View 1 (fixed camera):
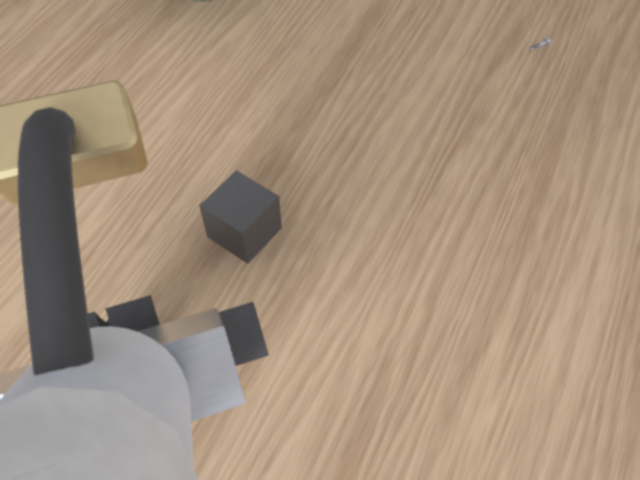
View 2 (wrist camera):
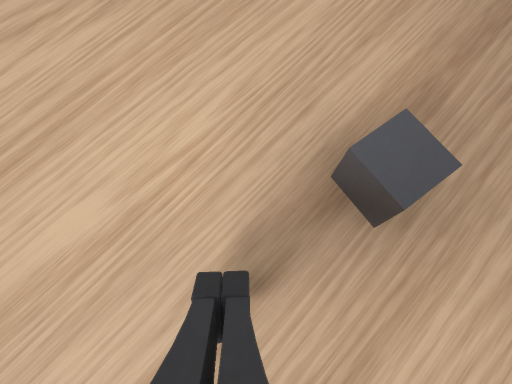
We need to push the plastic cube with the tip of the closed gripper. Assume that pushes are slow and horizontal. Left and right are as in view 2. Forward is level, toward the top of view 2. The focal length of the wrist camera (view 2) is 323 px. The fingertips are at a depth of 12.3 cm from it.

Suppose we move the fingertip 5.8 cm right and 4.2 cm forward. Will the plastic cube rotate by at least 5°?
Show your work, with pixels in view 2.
The push goes from (224, 294) to (364, 189).
In view 2, it goes mostly right.
The center of mass is at (389, 171). Projected to the push's height, it's at (385, 174).
The push's line passes through the center of mass.
Pushing right, through the center of mass, slides it with almost no turn.
Answer: No

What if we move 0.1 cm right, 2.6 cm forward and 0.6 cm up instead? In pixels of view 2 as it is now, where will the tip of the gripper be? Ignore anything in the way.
(226, 223)
